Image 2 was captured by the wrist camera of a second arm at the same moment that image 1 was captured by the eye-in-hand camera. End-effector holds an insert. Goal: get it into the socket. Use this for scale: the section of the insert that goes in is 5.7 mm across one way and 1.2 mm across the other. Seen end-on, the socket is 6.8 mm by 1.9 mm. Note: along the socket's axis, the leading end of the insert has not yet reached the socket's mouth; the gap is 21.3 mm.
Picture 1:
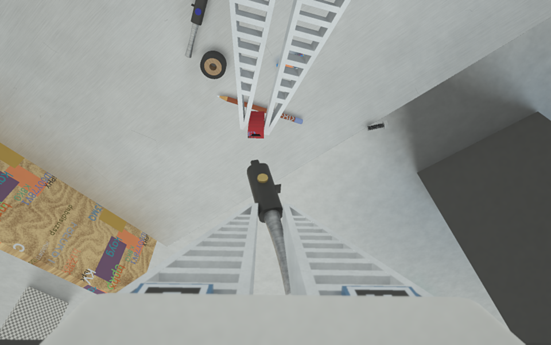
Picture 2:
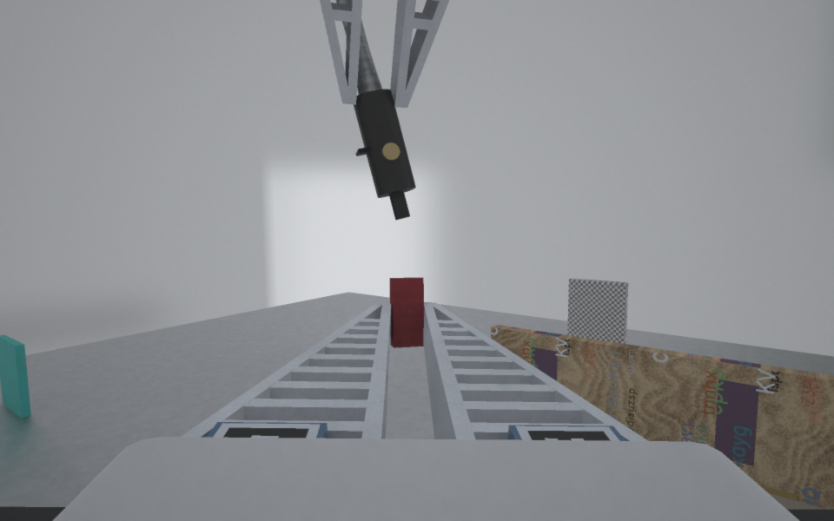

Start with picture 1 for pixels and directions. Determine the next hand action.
Swing the insert's rear end 14 degrees left, pivoting on its leading end. Shift the insert 3 mm toward the camera. Then guide it straight in.
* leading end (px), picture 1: [254, 160]
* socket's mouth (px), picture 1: [255, 135]
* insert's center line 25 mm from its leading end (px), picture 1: [263, 189]
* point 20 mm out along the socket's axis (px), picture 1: [254, 155]
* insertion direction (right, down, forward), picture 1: [-0.01, -0.72, 0.70]
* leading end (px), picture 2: [403, 218]
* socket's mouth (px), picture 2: [406, 277]
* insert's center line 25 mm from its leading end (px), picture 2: [385, 150]
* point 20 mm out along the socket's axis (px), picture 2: [405, 221]
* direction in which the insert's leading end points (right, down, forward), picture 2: [0.25, 0.97, 0.05]
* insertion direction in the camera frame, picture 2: [0.02, 1.00, -0.02]
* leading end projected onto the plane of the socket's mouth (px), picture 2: [404, 277]
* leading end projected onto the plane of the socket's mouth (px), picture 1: [255, 139]
